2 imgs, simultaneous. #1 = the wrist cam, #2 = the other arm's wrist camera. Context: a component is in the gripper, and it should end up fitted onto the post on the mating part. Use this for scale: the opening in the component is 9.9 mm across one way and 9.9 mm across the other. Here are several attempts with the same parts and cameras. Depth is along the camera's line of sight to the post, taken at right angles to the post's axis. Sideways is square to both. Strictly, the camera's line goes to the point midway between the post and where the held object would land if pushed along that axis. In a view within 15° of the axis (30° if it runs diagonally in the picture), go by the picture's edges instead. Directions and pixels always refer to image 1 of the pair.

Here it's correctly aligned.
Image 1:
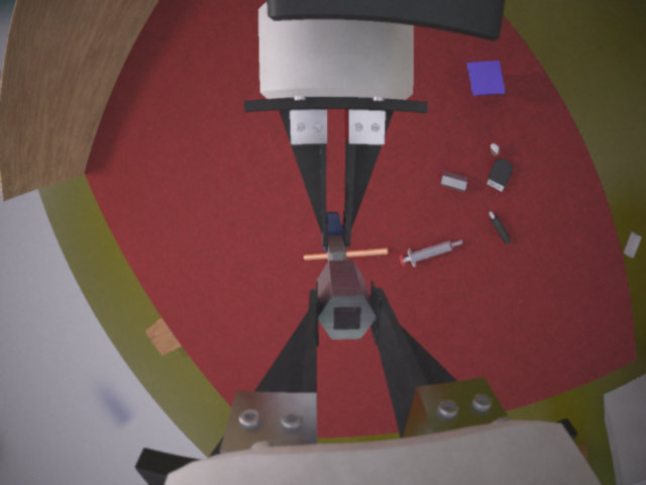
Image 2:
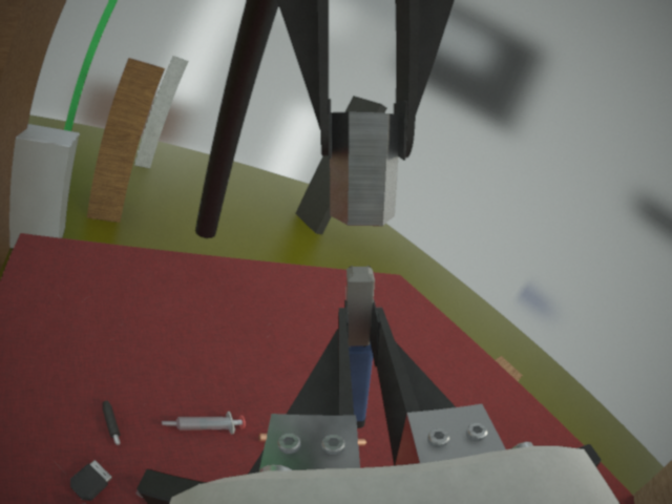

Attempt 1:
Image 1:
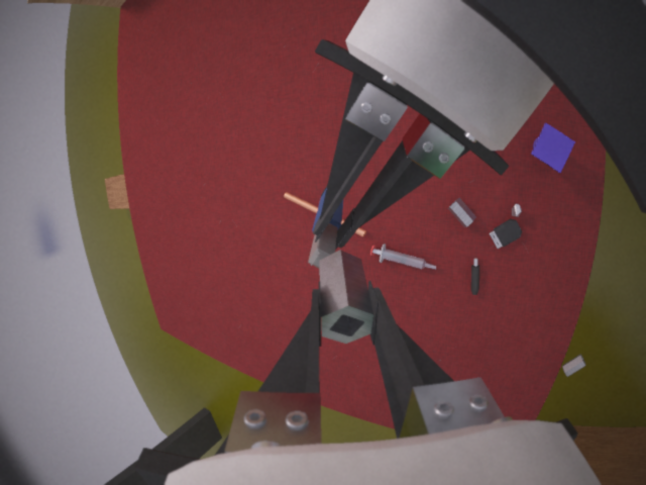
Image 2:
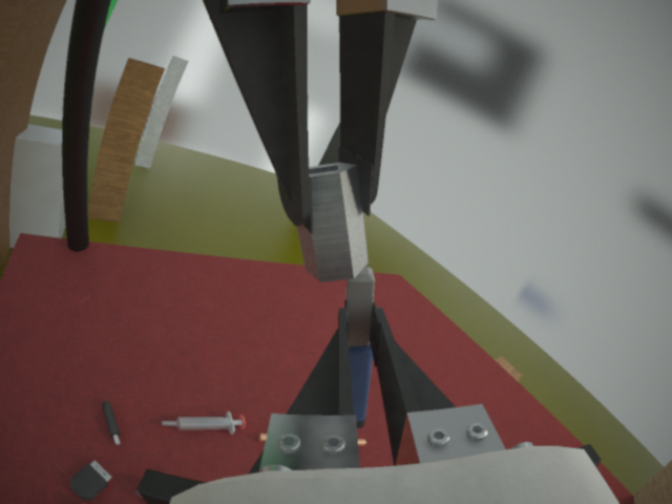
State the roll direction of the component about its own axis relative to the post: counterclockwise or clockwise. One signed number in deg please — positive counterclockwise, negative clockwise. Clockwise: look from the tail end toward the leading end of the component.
0

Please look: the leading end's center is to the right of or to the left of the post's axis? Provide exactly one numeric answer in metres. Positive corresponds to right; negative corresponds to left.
0.0091

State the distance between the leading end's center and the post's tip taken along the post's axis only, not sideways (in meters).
0.0028 m

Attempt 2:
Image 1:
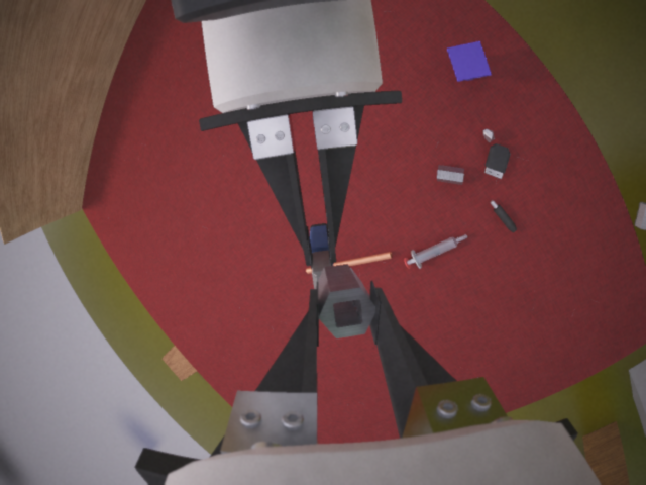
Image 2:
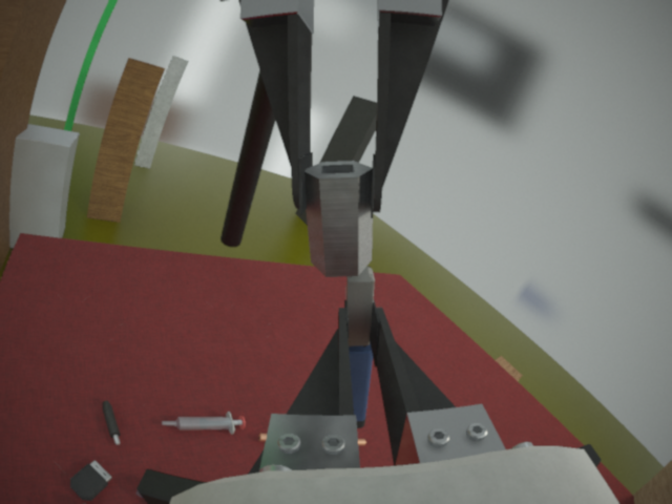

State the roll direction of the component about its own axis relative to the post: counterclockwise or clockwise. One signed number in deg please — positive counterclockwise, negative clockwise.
0

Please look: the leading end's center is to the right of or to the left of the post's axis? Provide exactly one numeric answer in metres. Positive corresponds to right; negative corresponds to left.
0.0068

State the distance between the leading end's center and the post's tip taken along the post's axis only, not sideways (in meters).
0.0028 m

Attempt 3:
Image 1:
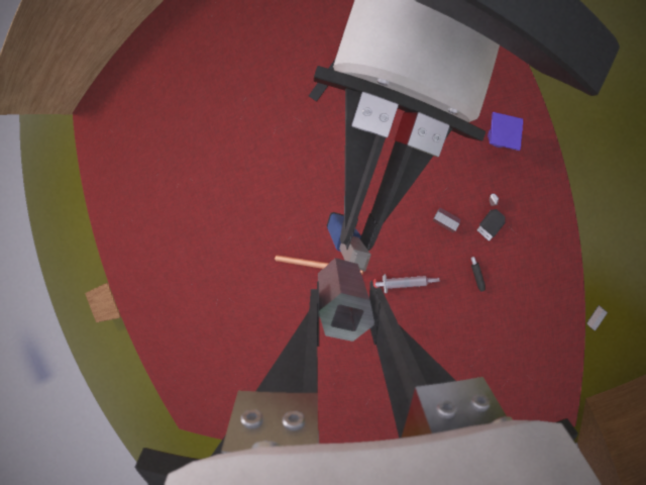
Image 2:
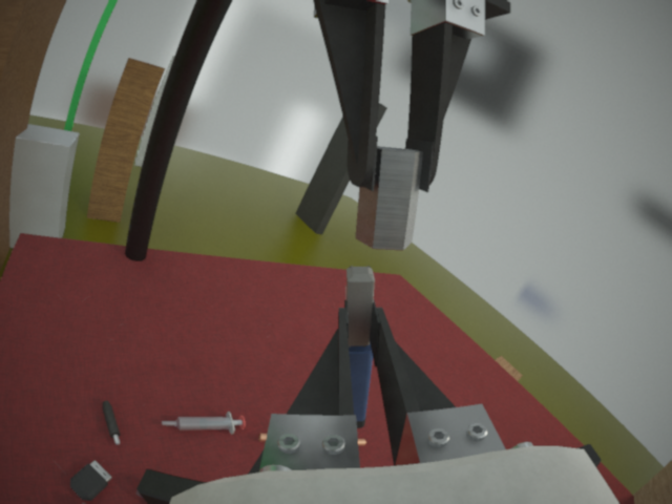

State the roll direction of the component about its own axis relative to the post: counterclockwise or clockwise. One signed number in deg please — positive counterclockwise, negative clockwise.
0

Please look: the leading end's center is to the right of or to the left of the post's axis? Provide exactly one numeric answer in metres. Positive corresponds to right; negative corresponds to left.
-0.0117

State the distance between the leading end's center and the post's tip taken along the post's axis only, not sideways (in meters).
0.0082 m
